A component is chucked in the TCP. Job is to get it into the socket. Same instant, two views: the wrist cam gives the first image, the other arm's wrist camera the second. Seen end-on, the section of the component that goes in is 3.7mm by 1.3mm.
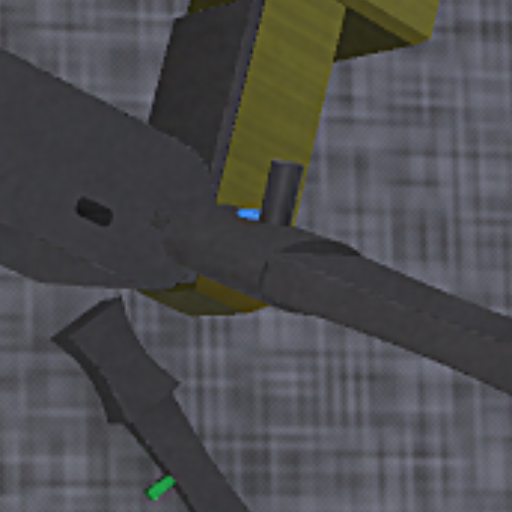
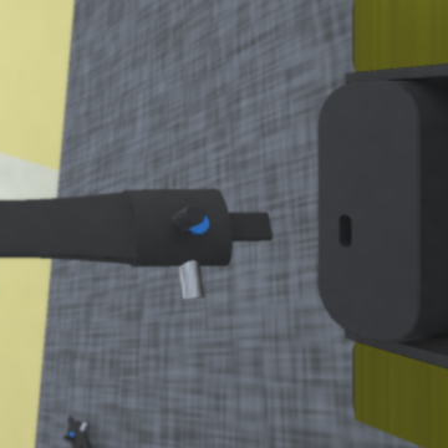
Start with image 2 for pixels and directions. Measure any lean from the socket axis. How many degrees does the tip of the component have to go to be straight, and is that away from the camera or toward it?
14°, away from the camera

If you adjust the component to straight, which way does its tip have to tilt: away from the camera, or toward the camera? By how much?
Away from the camera, 14 degrees

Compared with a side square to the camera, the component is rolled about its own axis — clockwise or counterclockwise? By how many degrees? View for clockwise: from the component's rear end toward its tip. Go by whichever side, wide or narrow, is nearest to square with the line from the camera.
11 degrees counterclockwise

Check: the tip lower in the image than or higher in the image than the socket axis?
Higher

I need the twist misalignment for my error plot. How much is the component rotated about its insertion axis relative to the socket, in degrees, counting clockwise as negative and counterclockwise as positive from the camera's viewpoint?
19°

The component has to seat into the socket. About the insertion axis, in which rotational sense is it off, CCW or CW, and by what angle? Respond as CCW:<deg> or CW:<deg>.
CCW:19

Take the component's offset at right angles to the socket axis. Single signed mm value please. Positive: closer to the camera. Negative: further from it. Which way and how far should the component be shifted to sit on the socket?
1

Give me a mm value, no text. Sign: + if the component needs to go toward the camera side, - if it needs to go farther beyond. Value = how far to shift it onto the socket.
1

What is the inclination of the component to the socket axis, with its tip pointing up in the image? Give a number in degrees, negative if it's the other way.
-2

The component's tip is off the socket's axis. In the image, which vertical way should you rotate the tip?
Up
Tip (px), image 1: (168, 220)
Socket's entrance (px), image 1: (94, 212)
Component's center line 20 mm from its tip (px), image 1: (332, 284)
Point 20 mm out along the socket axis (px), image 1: (257, 211)
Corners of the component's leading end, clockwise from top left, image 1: (151, 212), (188, 214), (185, 228), (148, 226)
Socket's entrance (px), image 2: (345, 230)
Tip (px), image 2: (268, 226)
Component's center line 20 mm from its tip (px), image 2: (113, 227)
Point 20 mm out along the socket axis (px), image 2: (215, 236)
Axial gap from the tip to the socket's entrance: 11 mm
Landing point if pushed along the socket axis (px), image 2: (337, 223)
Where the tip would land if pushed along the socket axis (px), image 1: (84, 220)

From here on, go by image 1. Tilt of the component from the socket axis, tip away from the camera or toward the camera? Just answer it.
Away

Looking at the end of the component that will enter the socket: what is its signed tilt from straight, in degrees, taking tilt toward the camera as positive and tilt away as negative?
-5°
